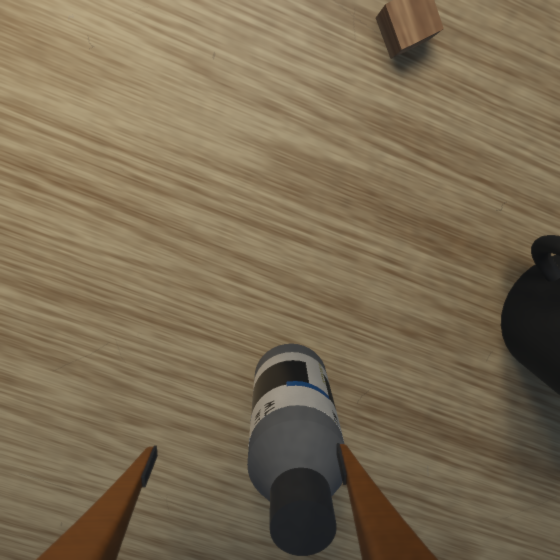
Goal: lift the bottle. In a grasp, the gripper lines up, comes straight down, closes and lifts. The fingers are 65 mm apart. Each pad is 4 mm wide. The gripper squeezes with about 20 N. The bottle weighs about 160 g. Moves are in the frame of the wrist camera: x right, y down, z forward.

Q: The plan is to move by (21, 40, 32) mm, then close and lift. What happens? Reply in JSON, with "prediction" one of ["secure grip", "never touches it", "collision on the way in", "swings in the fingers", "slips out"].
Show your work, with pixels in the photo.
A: Open fingertips: (226, 514) and (375, 512)
Their height above the table: 130 mm
Way in: clear.
The fingers overlap it by 8 mm from their tips.
Width at the pads: 27 mm
Once gripped, the pads press on it head-on.
Weight: about 160 g
Center of mass: (294, 423), 1 mm horizontally from the middle of where it's gripped
The pads can hold that.
Answer: {"prediction": "secure grip"}

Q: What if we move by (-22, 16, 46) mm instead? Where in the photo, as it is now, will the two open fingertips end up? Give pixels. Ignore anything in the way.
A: (137, 448) and (277, 446)

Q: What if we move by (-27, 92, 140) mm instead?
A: (173, 509) and (271, 508)

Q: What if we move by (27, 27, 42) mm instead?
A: (241, 476) and (383, 474)

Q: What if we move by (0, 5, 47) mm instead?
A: (184, 423) and (323, 421)

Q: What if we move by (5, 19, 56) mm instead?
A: (199, 446) and (333, 444)

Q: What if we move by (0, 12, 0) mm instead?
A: (158, 484) and (336, 481)

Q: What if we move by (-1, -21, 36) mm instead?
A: (176, 373) and (324, 371)

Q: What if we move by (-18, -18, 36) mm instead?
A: (137, 378) and (284, 377)
